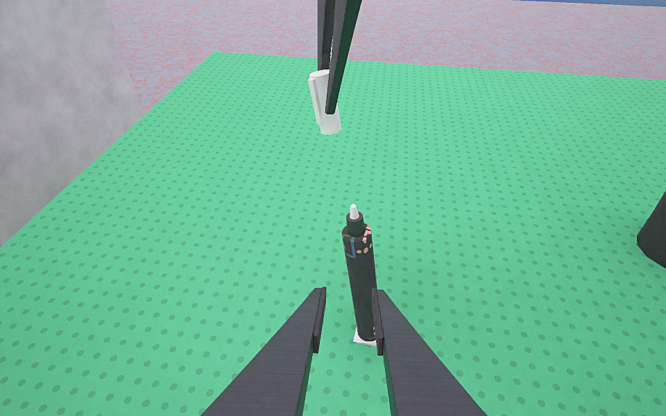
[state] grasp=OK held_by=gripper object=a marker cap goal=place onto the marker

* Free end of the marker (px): (353, 206)
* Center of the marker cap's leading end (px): (331, 130)
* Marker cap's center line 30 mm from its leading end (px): (323, 87)
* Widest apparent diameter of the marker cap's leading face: 21 px
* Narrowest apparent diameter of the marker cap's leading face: 8 px
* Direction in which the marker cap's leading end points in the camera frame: [0.17, 0.83, 0.53]
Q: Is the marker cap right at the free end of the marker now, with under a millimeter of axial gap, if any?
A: No
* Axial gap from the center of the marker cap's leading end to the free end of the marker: 7.7 mm
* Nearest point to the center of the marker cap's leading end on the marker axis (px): (351, 194)
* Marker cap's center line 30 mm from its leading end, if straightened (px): (324, 88)
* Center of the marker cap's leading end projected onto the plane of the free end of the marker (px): (332, 140)
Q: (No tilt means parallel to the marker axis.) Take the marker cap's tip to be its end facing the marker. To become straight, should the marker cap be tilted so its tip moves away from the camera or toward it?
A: It should be tilted so its tip moves away from the camera.
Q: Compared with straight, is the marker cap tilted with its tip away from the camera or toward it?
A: It's tilted with its tip toward the camera.
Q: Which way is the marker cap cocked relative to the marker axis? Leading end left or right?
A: Right
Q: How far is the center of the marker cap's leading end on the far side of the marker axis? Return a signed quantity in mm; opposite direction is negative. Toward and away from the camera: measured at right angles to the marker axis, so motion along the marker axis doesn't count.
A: 77.1
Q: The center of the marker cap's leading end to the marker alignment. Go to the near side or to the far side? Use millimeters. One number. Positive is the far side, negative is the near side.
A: -77.1
